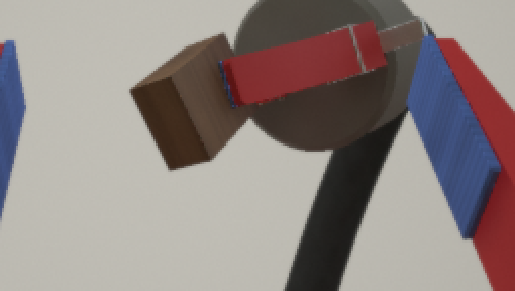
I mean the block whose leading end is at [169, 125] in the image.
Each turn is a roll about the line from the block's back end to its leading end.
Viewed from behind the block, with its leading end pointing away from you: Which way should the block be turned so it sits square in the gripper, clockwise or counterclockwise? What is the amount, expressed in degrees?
0°
